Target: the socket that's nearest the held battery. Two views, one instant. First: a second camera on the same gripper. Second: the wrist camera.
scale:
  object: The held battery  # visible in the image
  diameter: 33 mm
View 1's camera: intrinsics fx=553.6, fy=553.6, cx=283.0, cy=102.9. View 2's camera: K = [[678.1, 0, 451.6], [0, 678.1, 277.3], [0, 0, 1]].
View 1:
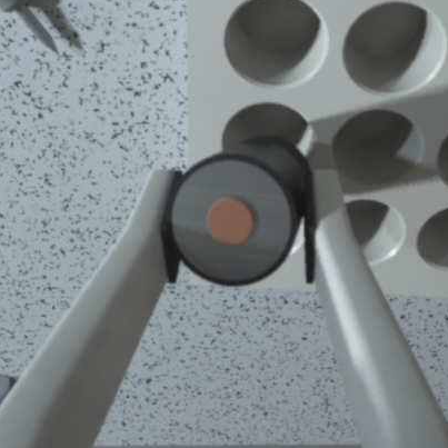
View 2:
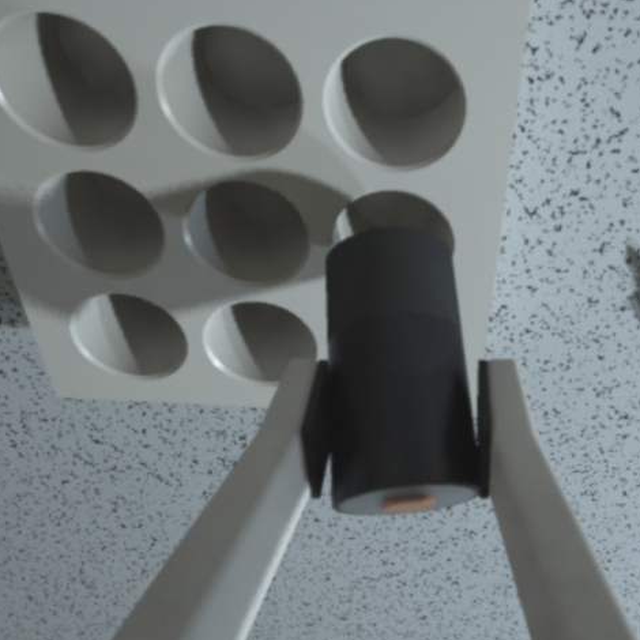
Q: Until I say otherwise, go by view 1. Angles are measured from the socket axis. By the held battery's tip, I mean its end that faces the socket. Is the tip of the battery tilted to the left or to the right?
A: The tip is tilted to the right.
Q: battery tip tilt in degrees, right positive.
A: 8
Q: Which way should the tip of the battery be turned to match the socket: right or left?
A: Left
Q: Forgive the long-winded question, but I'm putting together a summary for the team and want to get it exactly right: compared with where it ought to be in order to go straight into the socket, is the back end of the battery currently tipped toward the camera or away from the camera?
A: Toward
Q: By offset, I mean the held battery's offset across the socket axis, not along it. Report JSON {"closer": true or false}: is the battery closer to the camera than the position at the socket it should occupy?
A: {"closer": false}
